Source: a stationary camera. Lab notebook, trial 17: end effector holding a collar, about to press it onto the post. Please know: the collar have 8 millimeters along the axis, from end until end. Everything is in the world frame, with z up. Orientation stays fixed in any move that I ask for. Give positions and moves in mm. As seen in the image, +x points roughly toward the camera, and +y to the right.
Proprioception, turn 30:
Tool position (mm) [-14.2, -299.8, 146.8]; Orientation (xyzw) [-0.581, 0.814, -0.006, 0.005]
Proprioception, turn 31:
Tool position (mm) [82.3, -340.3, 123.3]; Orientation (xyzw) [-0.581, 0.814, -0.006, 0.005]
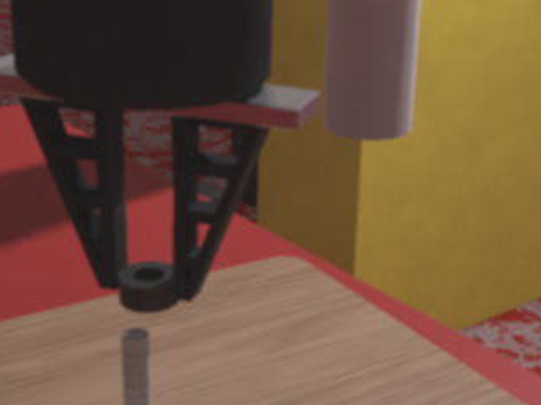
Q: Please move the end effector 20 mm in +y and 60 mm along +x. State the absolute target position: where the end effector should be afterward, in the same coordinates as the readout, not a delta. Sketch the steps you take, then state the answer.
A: Now at [82.3, -340.3, 123.3]
Move by [60.0, 20.0, 0.0]
x: 82.3 + 60.0 = 142.3
y: -340.3 + 20.0 = -320.3
z: 123.3 + 0.0 = 123.3
Answer: [142.3, -320.3, 123.3]
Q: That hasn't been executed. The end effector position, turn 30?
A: [-14.2, -299.8, 146.8]
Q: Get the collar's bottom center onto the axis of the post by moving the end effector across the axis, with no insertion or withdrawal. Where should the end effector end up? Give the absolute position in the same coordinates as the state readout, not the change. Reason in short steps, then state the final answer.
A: Now at [82.3, -340.3, 123.3]
Move by [8.4, -3.7, 0.0]
x: 82.3 + 8.4 = 90.7
y: -340.3 - 3.7 = -344.0
z: 123.3 + 0.0 = 123.3
Answer: [90.7, -344.0, 123.3]
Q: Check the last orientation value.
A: [-0.581, 0.814, -0.006, 0.005]
